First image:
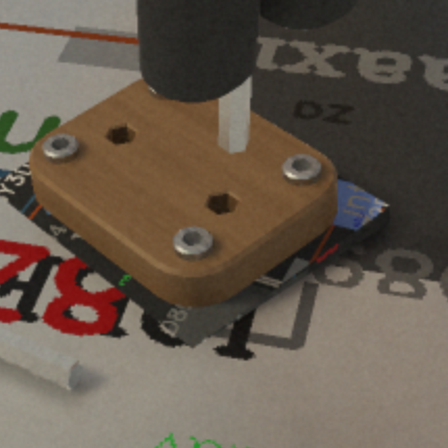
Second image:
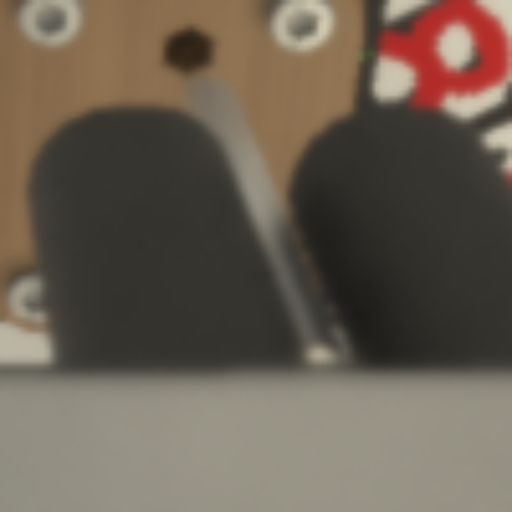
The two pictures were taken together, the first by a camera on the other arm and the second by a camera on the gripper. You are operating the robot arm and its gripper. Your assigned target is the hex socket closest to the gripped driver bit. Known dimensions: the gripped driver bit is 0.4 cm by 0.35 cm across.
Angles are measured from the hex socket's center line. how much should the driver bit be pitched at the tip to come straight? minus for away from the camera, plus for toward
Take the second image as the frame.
+7°
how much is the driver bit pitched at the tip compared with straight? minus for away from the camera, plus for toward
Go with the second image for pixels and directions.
-7°
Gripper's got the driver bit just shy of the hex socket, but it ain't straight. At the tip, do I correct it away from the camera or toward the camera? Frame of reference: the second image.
Toward
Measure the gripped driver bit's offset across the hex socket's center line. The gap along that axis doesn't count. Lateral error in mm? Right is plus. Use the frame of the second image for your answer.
0.8 mm
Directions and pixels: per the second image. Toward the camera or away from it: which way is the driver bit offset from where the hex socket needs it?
Toward
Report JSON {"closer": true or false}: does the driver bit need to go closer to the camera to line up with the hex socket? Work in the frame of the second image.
{"closer": false}
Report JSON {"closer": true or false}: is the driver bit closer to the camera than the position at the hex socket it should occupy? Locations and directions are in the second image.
{"closer": true}
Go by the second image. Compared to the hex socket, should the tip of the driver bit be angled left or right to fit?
Right.
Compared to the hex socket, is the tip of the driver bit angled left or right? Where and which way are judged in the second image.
Left.
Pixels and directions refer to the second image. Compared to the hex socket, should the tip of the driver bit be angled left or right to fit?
Right.
